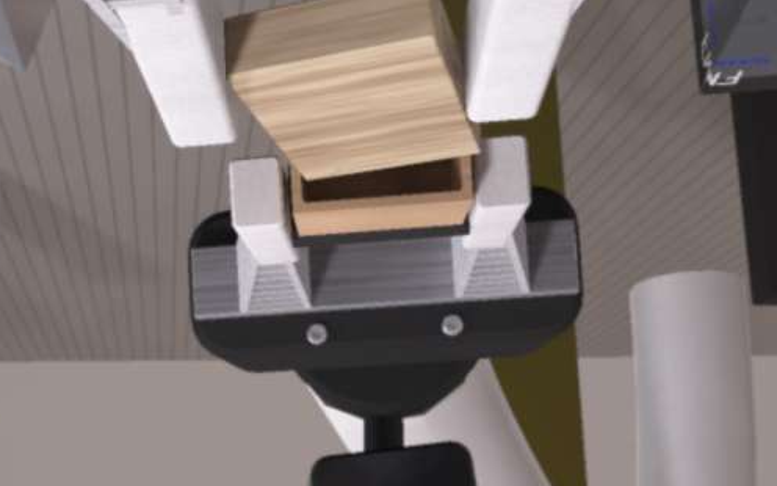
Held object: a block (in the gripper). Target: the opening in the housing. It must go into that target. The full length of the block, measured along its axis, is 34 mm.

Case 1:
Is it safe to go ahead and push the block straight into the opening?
Not yet. Tilt the block's tail end 14 degrees right and 9 degrees toward the bottom of the picture, pivoting on its leading end. Shift the block 1 mm left and 2 mm toward the top of the picture. Then slide it straight in.
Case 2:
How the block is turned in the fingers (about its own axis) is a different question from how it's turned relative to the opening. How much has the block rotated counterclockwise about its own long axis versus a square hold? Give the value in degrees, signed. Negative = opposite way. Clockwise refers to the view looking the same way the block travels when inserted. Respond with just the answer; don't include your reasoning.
-1
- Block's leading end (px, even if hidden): (390, 141)
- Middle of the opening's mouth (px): (380, 170)
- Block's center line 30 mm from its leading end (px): (333, 41)
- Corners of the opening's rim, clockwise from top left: (299, 150), (459, 137), (462, 190), (302, 203)
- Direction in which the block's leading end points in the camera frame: [0.36, 0.20, 0.91]
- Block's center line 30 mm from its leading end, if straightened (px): (397, 74)
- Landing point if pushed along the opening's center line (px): (386, 179)
